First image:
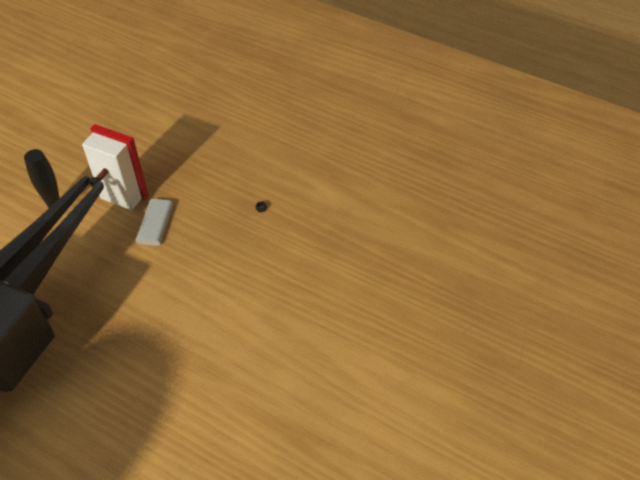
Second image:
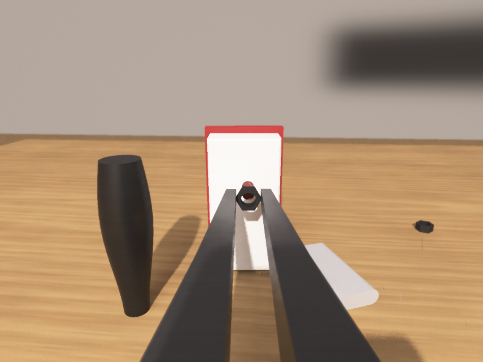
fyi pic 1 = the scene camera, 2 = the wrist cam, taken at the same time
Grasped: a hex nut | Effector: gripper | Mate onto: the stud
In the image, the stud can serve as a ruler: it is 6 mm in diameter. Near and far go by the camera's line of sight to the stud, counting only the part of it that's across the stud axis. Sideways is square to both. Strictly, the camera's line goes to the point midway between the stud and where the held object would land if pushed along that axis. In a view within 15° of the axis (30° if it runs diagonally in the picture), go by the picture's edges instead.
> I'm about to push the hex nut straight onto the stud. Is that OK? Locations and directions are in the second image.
Yes. It's lined up and straight, so guide it straight on.
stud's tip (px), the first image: [98, 178]
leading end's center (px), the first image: [96, 180]
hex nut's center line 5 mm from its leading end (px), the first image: [93, 184]
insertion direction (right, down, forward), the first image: [0.42, -0.71, 0.56]
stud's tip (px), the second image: [248, 194]
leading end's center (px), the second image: [248, 196]
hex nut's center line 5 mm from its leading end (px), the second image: [248, 200]
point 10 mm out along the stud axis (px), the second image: [248, 201]
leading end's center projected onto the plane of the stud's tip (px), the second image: [248, 194]
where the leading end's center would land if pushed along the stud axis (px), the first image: [98, 178]
